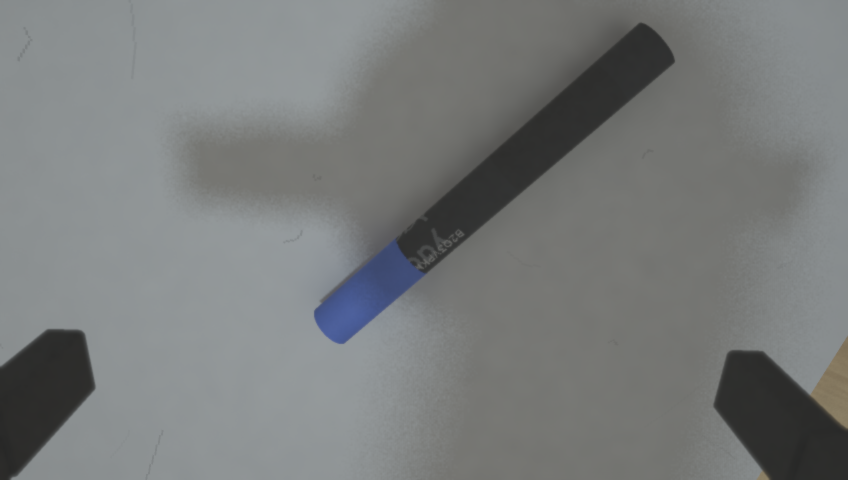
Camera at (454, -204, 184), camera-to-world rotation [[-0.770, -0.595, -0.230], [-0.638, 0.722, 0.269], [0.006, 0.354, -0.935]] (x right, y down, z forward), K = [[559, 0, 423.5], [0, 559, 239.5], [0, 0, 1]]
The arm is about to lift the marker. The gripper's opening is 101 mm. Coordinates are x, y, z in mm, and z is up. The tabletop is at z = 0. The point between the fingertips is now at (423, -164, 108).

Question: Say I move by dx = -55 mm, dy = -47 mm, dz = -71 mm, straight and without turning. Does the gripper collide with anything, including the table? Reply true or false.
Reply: false
